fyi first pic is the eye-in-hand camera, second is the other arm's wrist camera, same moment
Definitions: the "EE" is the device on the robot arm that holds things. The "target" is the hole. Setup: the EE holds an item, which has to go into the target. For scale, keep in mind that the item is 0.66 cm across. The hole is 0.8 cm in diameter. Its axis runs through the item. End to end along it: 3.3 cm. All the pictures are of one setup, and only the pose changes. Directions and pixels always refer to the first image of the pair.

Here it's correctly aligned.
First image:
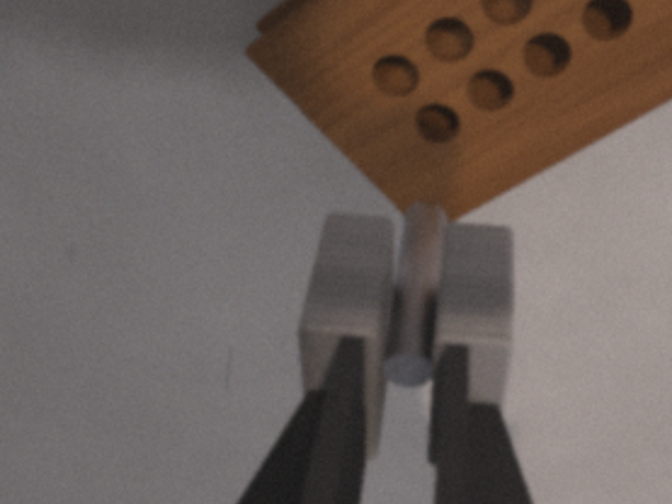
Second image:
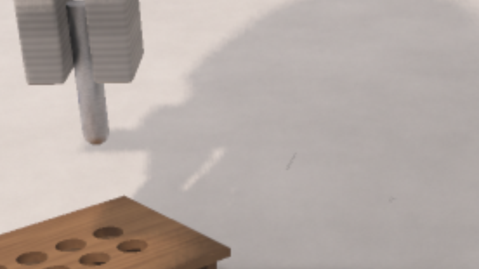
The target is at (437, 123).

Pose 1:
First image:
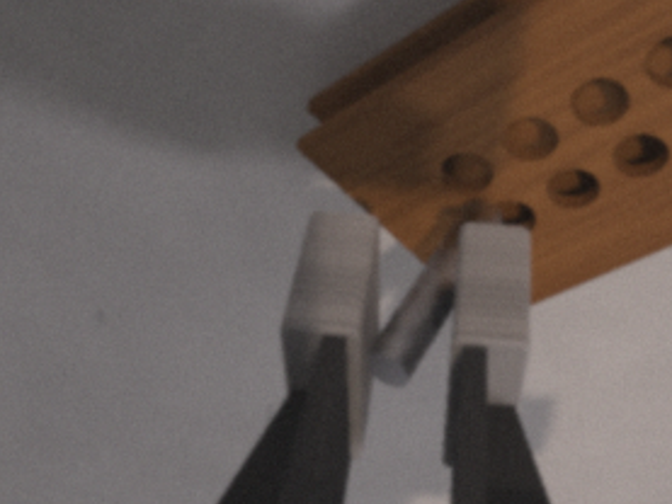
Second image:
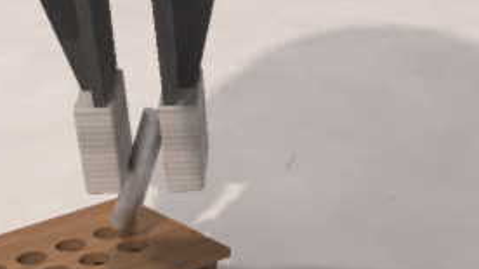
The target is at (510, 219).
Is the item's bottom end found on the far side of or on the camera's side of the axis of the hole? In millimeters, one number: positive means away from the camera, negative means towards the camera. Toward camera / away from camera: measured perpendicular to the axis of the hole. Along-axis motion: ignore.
-2.5
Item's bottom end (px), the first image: (489, 208)
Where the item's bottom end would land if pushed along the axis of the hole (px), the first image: (489, 206)

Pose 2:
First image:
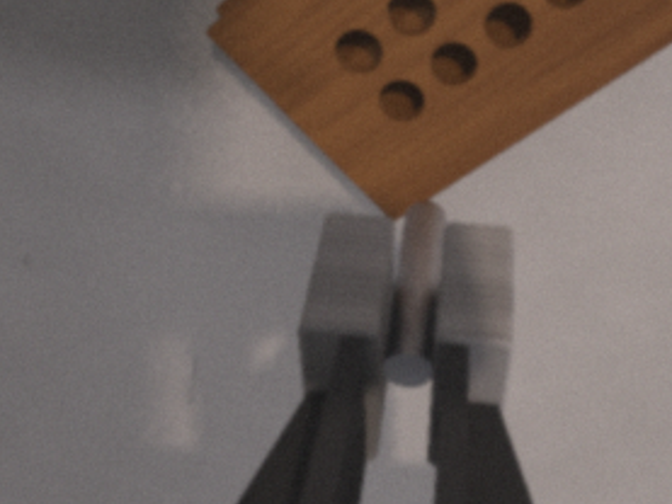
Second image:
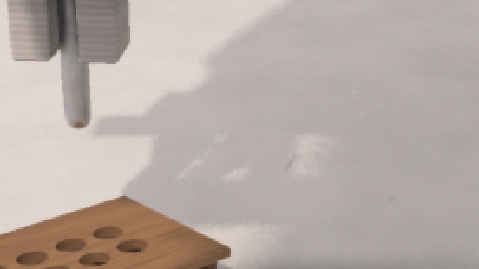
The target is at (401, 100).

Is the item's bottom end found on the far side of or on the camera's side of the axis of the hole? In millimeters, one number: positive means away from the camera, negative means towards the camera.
4.0
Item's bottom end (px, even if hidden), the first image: (427, 209)
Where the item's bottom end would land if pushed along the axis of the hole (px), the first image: (429, 123)
